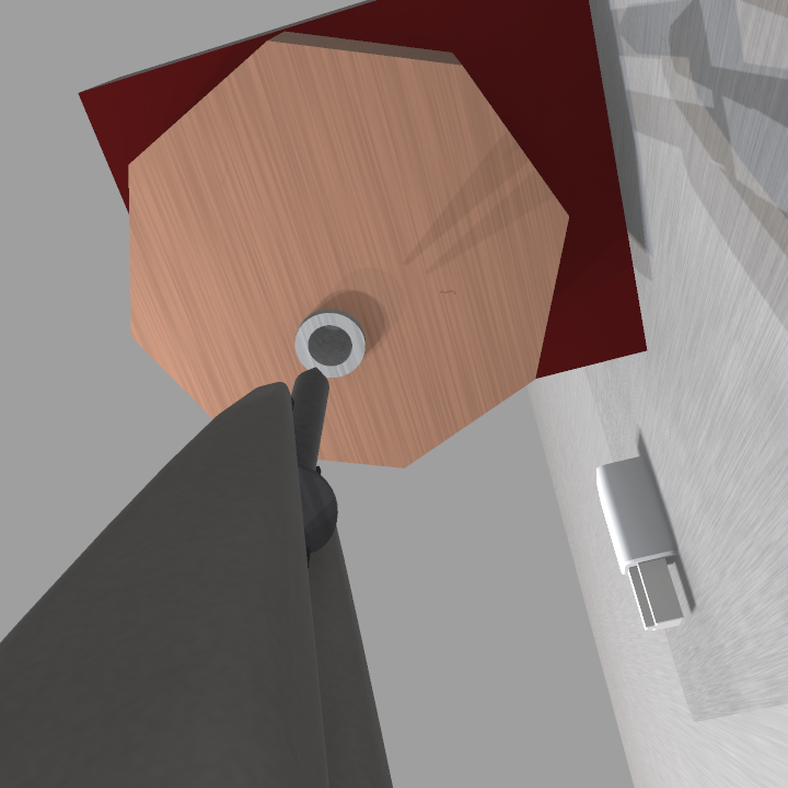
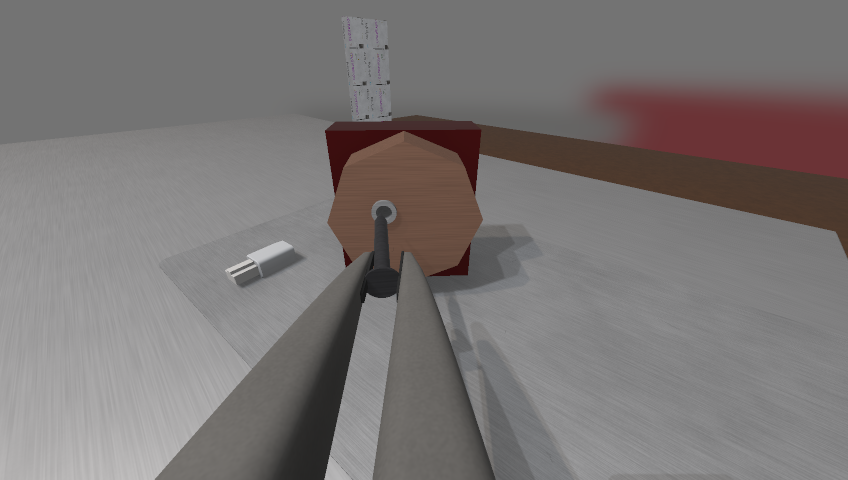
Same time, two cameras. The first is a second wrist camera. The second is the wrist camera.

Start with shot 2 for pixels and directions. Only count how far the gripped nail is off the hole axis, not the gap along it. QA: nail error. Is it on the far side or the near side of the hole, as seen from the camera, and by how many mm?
Near side, 2 mm
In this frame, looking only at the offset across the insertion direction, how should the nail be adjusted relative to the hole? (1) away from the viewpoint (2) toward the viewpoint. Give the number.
1
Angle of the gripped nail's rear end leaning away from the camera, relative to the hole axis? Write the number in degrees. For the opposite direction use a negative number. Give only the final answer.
1
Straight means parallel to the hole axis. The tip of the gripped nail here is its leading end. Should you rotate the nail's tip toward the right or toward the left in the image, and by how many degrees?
Toward the right, 5°
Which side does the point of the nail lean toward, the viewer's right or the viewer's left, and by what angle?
The viewer's left, 5°
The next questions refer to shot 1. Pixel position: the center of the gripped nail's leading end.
(315, 369)
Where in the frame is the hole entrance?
(330, 345)
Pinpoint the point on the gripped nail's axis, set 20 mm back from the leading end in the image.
(305, 412)
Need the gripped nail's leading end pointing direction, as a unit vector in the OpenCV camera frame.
[-0.01, -0.36, 0.93]
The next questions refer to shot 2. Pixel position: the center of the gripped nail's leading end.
(380, 214)
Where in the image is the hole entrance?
(383, 213)
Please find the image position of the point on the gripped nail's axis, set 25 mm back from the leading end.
(381, 241)
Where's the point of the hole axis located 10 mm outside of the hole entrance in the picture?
(382, 222)
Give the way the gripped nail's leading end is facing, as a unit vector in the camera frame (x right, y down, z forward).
[-0.13, -0.52, 0.84]
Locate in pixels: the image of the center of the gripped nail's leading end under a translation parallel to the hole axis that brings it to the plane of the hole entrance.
(381, 208)
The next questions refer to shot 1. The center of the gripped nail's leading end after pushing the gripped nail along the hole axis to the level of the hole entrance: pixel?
(318, 354)
